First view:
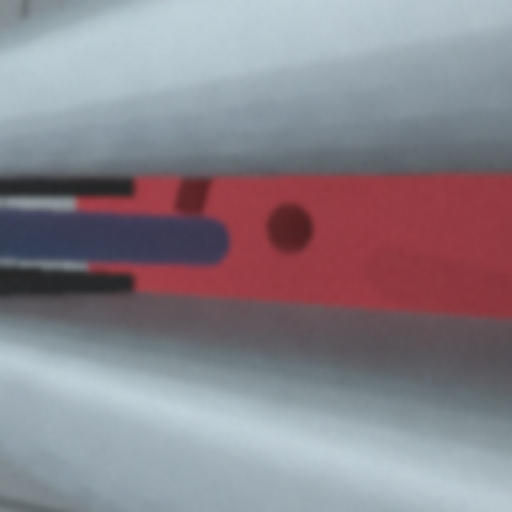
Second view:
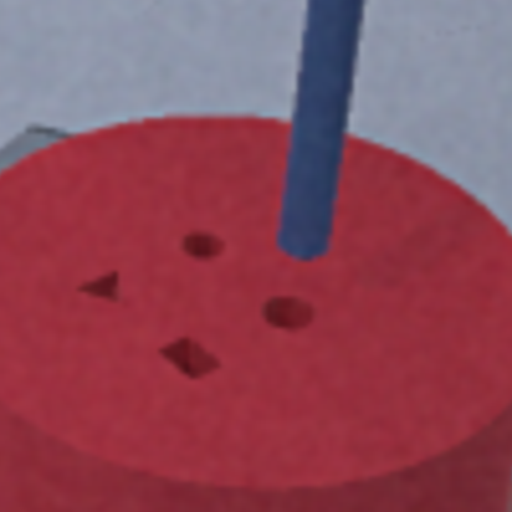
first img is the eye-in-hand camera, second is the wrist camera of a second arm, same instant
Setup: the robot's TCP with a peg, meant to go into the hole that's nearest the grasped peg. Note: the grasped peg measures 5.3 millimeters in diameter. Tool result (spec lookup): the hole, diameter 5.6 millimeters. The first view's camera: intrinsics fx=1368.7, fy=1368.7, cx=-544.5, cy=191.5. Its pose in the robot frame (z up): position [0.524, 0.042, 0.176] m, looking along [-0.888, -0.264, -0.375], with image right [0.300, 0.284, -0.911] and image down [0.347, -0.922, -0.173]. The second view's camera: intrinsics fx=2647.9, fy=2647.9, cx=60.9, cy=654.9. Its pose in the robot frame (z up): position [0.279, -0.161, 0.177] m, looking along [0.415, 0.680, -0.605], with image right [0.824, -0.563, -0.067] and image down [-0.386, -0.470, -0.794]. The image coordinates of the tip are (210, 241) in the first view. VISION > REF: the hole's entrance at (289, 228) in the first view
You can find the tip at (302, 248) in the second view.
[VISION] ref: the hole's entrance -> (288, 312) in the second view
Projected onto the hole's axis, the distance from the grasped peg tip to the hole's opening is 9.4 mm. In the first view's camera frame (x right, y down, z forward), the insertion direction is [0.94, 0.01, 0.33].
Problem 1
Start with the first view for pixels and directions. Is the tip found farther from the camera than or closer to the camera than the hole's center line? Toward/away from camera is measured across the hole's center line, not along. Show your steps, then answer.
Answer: The first view: tip at (210, 241), hole at (289, 228)
The second view: tip at (302, 248), hole at (288, 312)
Let g be the gap along the axis, d the offset away from the first view's camera, and s the offset downward in the first view
s ≈ 1.4 mm
In the first view it looks 7.1 mm out along the axis: 0.63 g + 0.77 d = 7.1
In the second view it looks 6.3 mm out along the axis: 0.79 g - 0.55 d - 0.26 s = 6.3
Solving: g = 9.5 mm, d = 1.5 mm
Answer: Farther

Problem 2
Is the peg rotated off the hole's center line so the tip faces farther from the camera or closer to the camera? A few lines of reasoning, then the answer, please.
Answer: If it were straight, the peg would be seen about 42° from end-on
It's seen about 37° from end-on
Its rear end leans 42 - 37 = 5° closer to the camera, so its tip points farther from the camera
Answer: Farther

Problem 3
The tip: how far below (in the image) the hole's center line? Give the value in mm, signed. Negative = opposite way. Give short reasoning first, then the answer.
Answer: Tip at (210, 241), hole at (289, 228)
Gap along the axis ≈ 9.4 mm
Pushed straight in, it lands at (277, 241)
Its miss has a component of 12.9 px down in the image
Scale that way ≈ 9.36 px/mm
Offset = 12.9 / 9.36 = 1.4 mm
Answer: 1.4
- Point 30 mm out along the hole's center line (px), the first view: (64, 228)
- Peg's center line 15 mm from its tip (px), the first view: (108, 237)
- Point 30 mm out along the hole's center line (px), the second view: (319, 57)
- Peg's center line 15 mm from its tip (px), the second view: (321, 112)
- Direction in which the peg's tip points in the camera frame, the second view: [-0.06, 0.76, 0.65]
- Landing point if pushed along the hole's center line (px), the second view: (292, 324)
